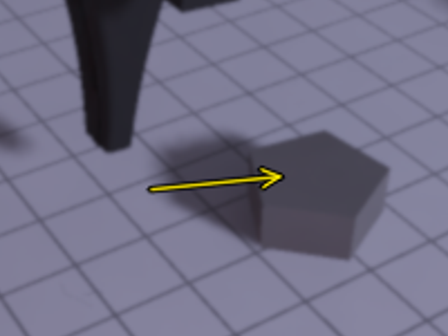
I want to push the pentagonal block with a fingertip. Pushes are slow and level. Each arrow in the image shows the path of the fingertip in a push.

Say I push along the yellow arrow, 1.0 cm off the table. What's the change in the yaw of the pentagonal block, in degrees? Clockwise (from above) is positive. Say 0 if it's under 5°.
15
